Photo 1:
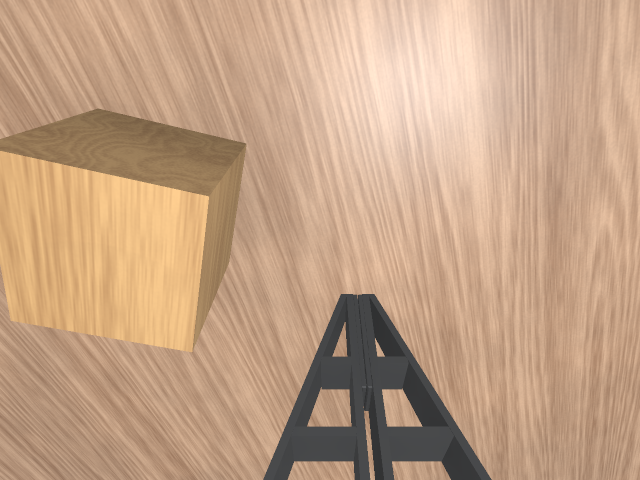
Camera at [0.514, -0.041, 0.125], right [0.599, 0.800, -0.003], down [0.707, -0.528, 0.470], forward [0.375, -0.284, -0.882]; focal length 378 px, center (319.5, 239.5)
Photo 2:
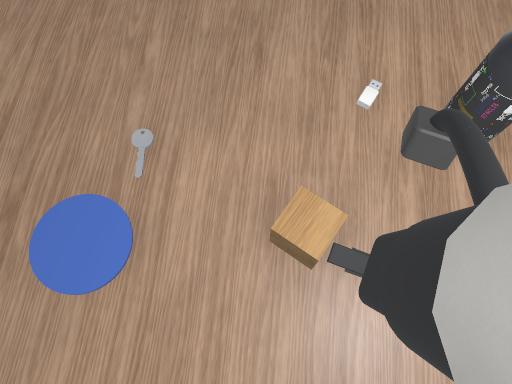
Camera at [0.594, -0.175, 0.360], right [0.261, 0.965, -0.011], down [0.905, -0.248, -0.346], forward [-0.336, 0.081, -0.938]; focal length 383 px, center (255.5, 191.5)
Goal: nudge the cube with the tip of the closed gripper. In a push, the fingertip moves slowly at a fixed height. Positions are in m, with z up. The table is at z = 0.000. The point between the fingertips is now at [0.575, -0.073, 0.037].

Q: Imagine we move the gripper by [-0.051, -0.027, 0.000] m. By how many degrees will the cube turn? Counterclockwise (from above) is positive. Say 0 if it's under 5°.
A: 11

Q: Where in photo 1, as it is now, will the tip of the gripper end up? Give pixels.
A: [159, 229]

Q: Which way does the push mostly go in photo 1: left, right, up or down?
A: left

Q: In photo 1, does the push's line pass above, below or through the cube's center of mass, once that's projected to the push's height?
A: Above it

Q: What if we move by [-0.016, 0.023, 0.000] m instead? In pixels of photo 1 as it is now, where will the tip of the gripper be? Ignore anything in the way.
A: [393, 224]

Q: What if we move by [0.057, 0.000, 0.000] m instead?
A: [449, 413]

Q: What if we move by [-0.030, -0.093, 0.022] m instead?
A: [27, 444]

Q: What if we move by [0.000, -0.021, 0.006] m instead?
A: [299, 353]

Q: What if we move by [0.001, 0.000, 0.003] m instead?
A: [360, 317]

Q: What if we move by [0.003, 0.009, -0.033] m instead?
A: [373, 243]
